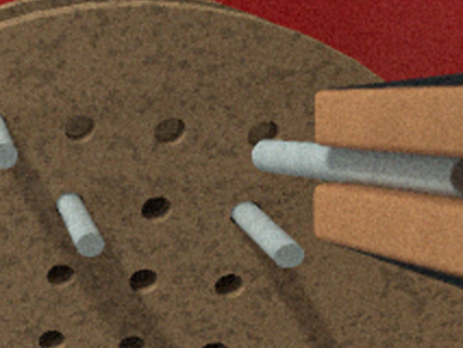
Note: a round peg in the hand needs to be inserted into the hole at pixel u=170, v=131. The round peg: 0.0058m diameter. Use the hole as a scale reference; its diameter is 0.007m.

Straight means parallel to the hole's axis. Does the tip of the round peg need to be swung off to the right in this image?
Yes.
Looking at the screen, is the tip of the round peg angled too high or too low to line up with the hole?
Too low
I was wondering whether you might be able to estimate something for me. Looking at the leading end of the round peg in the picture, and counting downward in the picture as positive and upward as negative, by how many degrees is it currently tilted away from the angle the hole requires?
+19°
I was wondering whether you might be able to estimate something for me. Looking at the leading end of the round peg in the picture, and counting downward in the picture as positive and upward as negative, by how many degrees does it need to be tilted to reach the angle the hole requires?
-19°
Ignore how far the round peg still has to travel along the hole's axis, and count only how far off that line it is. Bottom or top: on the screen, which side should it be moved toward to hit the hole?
bottom
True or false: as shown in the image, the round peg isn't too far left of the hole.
True
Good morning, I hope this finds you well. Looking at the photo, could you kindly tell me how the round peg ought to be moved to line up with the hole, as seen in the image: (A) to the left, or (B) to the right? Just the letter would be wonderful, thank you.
A
